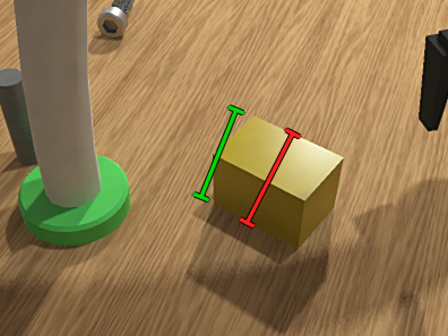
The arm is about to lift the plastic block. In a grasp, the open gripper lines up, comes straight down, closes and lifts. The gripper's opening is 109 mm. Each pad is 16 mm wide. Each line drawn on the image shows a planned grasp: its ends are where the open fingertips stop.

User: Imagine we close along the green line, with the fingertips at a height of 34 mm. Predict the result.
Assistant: It slips out as the fingers close.
